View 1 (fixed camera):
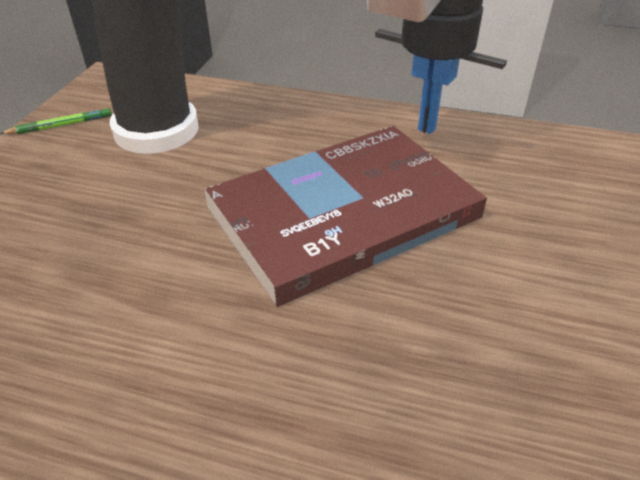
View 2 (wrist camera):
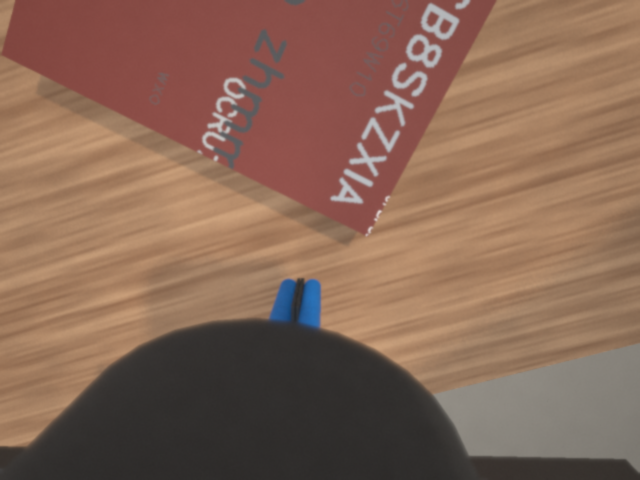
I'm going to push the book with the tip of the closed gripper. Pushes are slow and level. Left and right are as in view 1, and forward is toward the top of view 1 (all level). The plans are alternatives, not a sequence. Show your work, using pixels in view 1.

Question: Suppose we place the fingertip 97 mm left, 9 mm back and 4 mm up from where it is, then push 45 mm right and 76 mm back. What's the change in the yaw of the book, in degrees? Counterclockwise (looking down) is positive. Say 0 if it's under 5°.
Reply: Center of mass: (343, 203)
Path: (334, 131) to (383, 175)
Looking along the push, its line passes 51 mm left of the center of mass.
Pushing on the left turns it clockwise.
Answer: -24

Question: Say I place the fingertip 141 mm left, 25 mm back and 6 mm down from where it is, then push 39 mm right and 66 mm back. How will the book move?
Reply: Center of mass: (343, 203)
Path: (291, 149) to (329, 188)
Looking along the push, its line passes 4 mm left of the center of mass.
That leaves almost no lever to turn it.
Answer: It slides along with almost no turn.

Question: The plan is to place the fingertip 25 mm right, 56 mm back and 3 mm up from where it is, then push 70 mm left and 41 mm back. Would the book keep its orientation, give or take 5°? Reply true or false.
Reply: Center of mass: (343, 203)
Path: (460, 157) to (392, 183)
Looking along the push, its line passes 2 mm left of the center of mass.
That leaves almost no lever to turn it.
Answer: true

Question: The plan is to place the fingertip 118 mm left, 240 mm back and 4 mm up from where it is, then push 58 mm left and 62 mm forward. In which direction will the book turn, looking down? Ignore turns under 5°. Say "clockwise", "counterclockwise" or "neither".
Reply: Center of mass: (343, 203)
Path: (310, 302) to (240, 244)
Looking along the push, its line passes 101 mm left of the center of mass.
Pushing on the left turns it clockwise.
Answer: clockwise

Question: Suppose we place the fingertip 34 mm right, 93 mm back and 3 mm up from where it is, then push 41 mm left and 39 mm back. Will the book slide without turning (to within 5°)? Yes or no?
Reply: Center of mass: (343, 203)
Path: (478, 180) to (439, 207)
Looking along the push, its line passes 65 mm left of the center of mass.
Pushing on the left turns it clockwise.
Answer: No

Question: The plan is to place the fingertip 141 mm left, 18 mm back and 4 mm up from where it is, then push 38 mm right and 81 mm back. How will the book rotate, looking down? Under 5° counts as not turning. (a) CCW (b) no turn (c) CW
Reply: Center of mass: (343, 203)
Path: (290, 136) to (329, 184)
Looking along the push, its line passes 2 mm right of the center of mass.
That leaves almost no lever to turn it.
Answer: b

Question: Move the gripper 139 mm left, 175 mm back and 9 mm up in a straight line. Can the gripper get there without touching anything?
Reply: Path of the gripper's tip: (426, 129) to (285, 237)
Height above the table: 11 mm to 20 mm
After 30 mm, a finger hits the book at (404, 134).
Answer: No.

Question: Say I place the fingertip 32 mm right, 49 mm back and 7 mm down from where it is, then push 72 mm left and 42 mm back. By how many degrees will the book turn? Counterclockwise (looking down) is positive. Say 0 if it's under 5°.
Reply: Center of mass: (343, 203)
Path: (465, 162) to (396, 188)
The line of the push goes through the center of mass.
That leaves almost no lever to turn it.
Answer: 0
